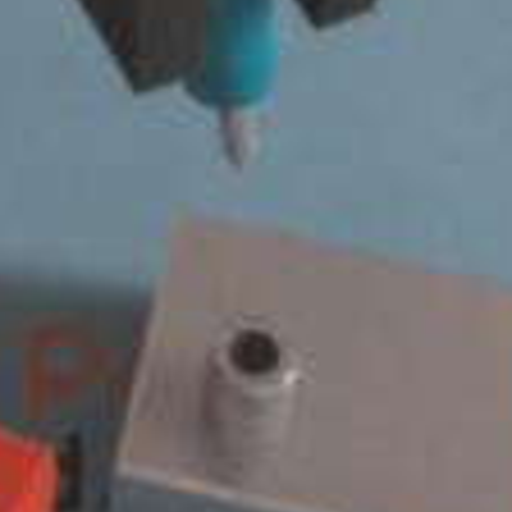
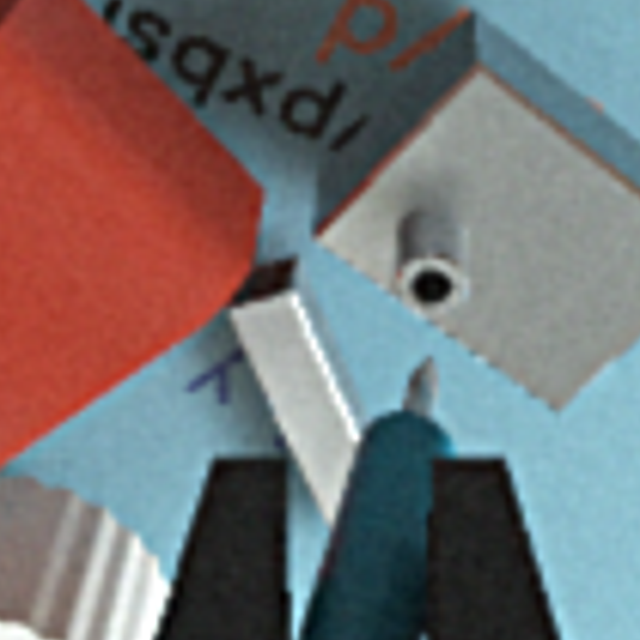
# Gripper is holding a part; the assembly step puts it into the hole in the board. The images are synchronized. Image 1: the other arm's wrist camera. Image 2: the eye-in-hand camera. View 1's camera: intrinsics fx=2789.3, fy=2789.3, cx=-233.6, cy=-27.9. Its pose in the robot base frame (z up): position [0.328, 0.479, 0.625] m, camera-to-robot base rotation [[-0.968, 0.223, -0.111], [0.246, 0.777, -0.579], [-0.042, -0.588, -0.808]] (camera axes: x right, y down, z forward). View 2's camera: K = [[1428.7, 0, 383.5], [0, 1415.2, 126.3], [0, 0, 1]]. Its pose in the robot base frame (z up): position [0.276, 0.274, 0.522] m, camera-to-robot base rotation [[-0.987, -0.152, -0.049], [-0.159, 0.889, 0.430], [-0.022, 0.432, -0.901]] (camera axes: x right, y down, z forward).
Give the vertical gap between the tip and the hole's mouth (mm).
23.9
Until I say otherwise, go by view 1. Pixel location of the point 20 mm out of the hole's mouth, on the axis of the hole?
[275, 249]
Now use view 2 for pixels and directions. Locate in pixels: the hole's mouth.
[431, 286]
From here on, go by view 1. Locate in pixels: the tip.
[241, 172]
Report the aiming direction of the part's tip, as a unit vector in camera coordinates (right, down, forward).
[0.20, 0.59, 0.78]
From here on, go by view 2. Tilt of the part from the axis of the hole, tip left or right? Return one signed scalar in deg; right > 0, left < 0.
8
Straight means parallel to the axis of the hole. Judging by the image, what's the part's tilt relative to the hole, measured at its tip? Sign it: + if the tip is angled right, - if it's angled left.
8°
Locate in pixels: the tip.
[430, 357]
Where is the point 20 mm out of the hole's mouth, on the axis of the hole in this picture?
[432, 388]
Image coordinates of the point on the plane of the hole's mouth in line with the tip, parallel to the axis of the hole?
[429, 237]
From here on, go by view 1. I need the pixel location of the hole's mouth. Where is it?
[254, 352]
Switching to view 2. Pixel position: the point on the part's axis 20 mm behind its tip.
[401, 472]
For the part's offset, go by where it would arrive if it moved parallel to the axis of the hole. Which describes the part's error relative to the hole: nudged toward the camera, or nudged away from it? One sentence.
It's nudged toward the camera.
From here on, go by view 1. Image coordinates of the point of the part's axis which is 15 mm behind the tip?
[230, 80]
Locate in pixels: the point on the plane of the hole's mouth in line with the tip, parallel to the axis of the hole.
[218, 300]
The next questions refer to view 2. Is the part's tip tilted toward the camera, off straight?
No.
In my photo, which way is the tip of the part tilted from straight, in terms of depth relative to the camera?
Away from the camera
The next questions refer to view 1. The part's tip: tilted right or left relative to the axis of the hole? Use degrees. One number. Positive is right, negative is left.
9
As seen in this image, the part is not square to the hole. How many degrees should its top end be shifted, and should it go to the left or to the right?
9 degrees, to the right
